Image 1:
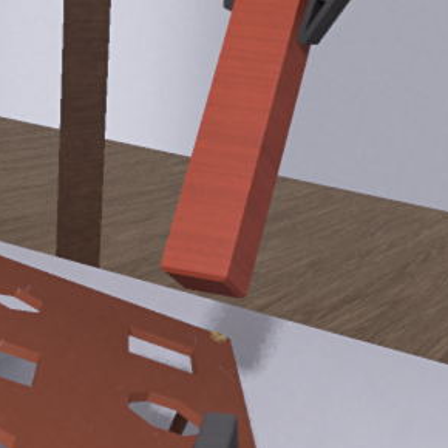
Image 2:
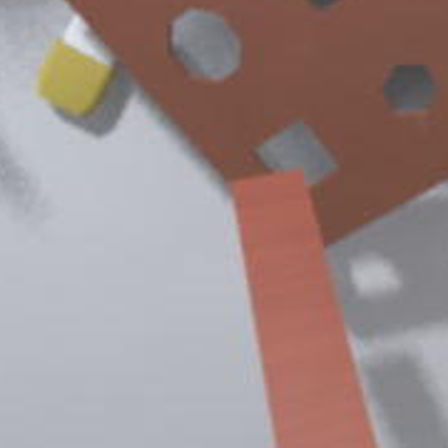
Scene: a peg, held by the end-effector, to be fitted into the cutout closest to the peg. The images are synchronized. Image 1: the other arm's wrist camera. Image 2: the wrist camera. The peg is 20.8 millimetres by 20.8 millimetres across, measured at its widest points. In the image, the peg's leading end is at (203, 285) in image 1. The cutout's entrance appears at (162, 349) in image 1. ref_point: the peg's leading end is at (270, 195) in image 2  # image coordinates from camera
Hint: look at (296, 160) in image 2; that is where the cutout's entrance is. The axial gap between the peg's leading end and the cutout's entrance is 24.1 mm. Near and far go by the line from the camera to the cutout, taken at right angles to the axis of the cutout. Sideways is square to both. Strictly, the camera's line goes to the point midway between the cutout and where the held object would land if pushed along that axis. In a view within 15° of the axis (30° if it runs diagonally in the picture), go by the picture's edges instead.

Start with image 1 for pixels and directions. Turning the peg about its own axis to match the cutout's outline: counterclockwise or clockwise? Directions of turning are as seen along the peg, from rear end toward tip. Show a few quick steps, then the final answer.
Across its tip, its midline runs from (175, 280) to (232, 290)
Matched to the cutout, that would run from (173, 276) to (232, 294)
So it's rolled about 32° clockwise
Answer: Counterclockwise
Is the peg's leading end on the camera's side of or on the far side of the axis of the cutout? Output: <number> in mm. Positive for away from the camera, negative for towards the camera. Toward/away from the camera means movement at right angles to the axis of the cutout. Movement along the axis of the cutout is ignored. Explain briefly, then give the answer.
Image 1: tip at (203, 285), cutout at (162, 349)
Image 2: tip at (270, 195), cutout at (296, 160)
Let g be the gap along the axis, d the offset away from image 1's camera, and s the offset to the right in image 1
s ≈ 3.4 mm
In image 1 it looks 22.4 mm out along the axis: 0.94 g + 0.33 d = 22.4
In image 2 it looks -3.0 mm across the axis (right is positive): 0.75 d - 0.66 s = -3.0
Solving: g = 24.2 mm, d = -1.0 mm
Answer: -1.0
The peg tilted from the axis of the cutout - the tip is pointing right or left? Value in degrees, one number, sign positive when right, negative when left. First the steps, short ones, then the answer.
Tip at (203, 285)
50 mm back along its center line: (244, 133)
If it were straight, that would be at (270, 133)
The difference has a component of 24.2 px left
At about 3.35 px/mm, that's 24.2 / 3.35 = 7.2 mm
Its rear end leans asin(7.2 / 50) = 8° that way, so its tip points right
Answer: 8
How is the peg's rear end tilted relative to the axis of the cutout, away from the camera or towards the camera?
Away
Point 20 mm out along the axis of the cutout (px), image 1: (188, 292)
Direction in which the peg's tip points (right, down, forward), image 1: [-0.22, 0.95, -0.24]
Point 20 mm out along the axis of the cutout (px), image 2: (284, 187)
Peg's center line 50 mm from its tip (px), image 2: (302, 337)
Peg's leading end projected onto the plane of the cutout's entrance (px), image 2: (285, 162)
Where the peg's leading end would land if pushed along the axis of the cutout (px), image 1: (172, 355)
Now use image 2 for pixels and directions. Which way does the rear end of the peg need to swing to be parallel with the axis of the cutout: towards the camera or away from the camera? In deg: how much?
Towards, 12 degrees
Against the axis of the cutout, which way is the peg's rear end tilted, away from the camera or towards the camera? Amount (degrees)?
Away, 12 degrees
